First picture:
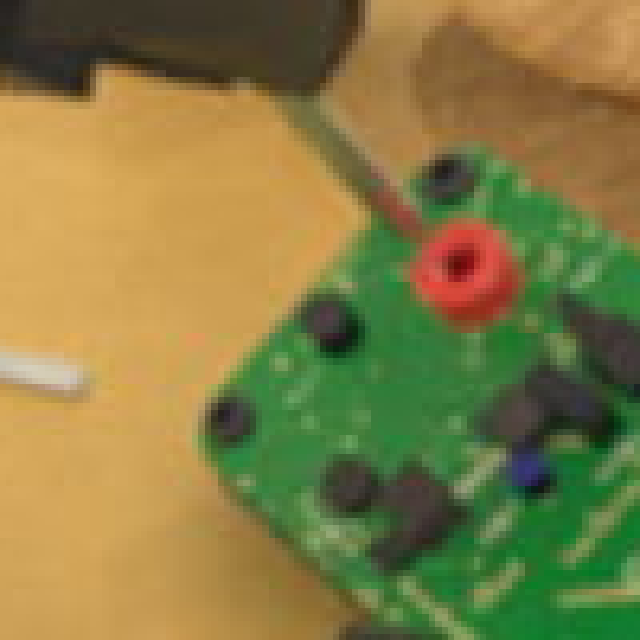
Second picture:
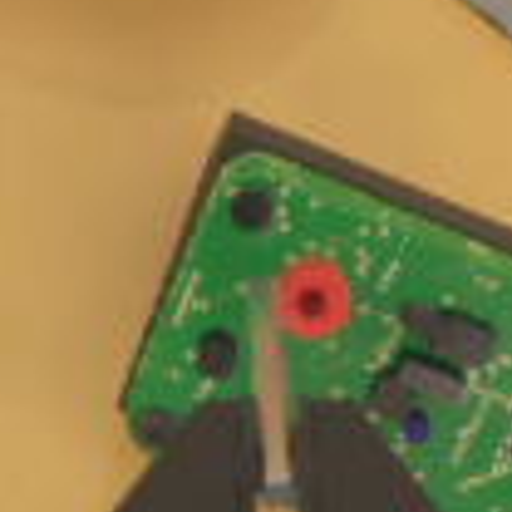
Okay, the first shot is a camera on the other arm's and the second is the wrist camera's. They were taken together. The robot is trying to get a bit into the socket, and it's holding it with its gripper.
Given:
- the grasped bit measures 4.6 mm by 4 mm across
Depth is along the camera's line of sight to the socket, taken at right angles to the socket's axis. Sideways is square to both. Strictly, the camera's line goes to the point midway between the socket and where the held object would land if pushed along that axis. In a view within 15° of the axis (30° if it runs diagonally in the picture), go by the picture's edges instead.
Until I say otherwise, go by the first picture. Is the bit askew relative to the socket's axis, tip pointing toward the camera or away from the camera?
Away
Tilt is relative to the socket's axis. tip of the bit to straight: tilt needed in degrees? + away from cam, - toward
-4°
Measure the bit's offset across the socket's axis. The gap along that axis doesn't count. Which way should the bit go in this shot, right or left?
It should go right.
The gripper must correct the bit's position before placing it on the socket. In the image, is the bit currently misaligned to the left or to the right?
To the left
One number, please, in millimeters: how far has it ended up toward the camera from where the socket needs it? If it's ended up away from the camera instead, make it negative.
-7.6 mm
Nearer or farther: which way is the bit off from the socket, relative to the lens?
Farther
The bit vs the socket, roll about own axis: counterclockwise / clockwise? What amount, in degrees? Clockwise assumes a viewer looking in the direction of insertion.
Can't tell exactly from this view: probably between 7 degrees clockwise and 30 degrees counterclockwise. I'd look again from closer, or from another side.
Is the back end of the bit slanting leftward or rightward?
It slants leftward.
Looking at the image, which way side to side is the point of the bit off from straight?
Right
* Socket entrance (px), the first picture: (457, 260)
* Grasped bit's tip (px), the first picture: (410, 227)
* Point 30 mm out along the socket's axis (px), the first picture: (352, 116)
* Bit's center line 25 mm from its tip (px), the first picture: (321, 127)
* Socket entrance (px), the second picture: (312, 305)
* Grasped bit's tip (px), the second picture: (262, 286)
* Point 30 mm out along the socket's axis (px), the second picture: (322, 386)
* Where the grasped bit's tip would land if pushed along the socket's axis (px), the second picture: (262, 286)
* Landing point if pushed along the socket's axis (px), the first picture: (411, 228)
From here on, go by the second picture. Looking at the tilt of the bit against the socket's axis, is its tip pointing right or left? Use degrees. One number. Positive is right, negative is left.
-1
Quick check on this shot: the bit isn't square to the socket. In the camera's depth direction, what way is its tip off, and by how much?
Toward the camera, 5°
